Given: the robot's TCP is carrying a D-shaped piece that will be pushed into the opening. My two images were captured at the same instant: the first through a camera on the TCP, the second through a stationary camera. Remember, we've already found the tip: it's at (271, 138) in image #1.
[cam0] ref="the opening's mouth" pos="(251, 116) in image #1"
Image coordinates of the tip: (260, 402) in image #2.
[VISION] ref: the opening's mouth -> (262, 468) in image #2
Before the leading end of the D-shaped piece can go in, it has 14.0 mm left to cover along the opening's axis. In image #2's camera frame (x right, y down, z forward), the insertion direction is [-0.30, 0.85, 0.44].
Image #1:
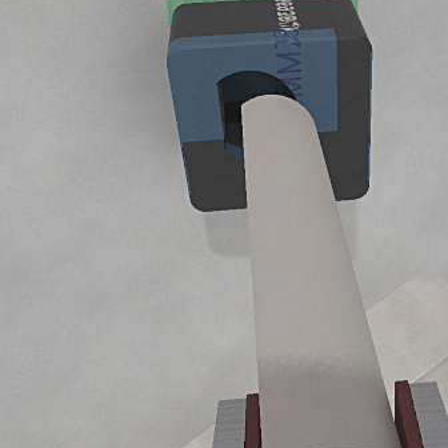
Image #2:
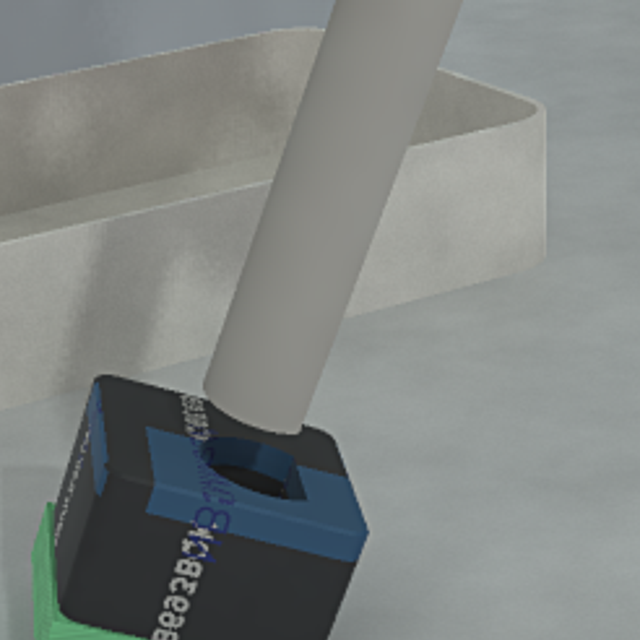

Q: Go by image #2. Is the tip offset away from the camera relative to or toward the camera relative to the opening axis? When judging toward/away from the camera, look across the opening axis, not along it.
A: toward
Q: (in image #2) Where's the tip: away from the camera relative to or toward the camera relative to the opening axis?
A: toward
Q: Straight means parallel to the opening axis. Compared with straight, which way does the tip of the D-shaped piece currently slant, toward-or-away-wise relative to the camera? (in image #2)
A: Away from the camera
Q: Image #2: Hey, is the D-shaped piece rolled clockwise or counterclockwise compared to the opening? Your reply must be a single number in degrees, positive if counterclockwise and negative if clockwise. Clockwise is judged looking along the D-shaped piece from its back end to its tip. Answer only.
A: 2
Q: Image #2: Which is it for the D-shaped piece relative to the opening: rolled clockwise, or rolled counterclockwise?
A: counterclockwise
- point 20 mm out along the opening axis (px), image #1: (254, 150)
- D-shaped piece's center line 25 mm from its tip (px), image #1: (277, 181)
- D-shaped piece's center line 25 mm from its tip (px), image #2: (299, 294)
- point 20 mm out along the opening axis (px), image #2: (292, 382)
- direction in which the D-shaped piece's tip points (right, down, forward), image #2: [-0.31, 0.81, 0.49]
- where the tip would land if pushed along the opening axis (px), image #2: (239, 462)
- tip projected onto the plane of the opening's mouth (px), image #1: (268, 115)
